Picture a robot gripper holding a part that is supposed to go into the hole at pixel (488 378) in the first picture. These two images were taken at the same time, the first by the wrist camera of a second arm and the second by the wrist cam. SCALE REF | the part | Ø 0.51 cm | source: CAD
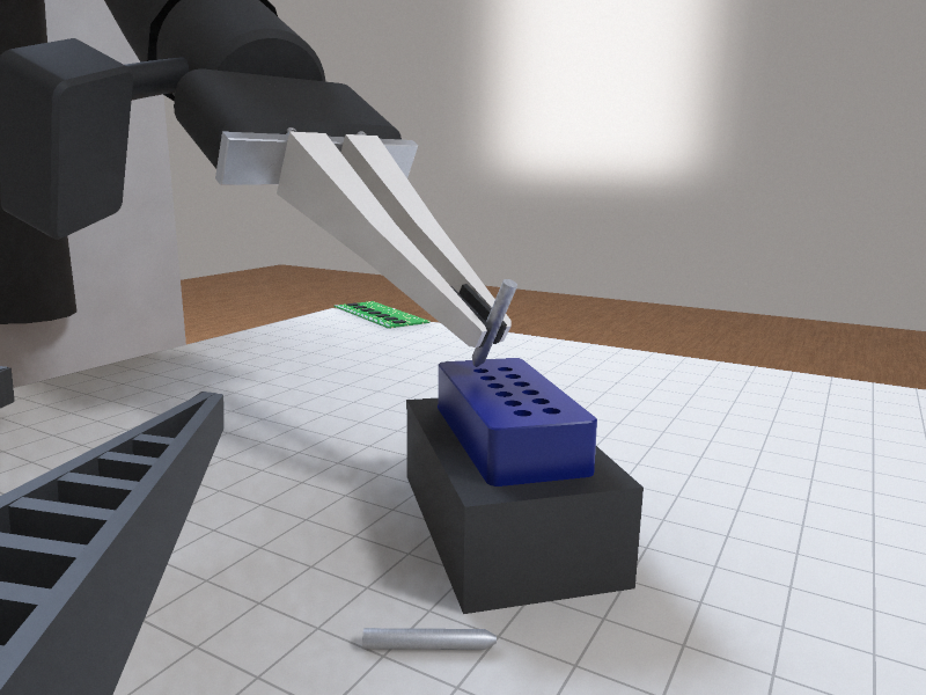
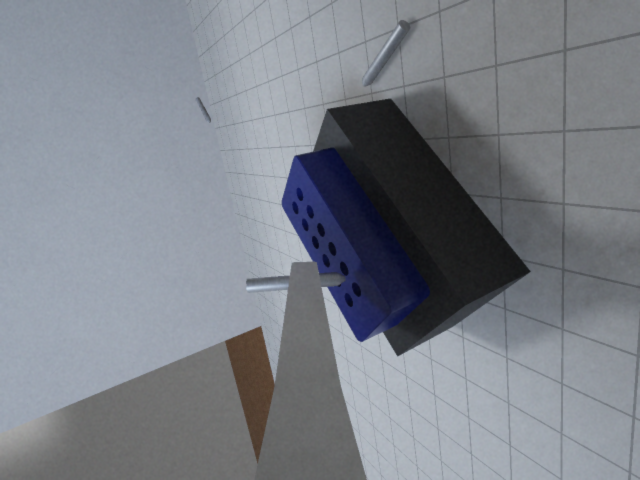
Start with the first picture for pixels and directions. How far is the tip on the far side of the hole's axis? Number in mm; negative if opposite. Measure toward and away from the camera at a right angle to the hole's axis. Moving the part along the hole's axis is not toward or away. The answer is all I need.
3.6
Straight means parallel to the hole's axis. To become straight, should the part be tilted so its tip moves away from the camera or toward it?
It should be tilted so its tip moves toward the camera.
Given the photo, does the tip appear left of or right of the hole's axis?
Left
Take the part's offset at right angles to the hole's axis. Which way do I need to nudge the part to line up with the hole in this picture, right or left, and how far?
Right, 4.4 mm
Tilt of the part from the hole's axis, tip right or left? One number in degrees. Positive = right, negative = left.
-18
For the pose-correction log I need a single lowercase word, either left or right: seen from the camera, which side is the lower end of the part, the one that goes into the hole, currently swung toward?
left
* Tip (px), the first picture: [475, 365]
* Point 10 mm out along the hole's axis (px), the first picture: [488, 350]
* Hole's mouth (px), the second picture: [344, 268]
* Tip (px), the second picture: [345, 278]
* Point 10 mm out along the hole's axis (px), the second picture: [321, 277]
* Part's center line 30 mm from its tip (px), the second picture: [260, 284]
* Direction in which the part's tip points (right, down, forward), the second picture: [0.99, -0.07, 0.08]
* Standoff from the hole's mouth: 3.5 mm
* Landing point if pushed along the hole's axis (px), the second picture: [353, 275]
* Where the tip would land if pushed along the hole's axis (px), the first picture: [475, 374]
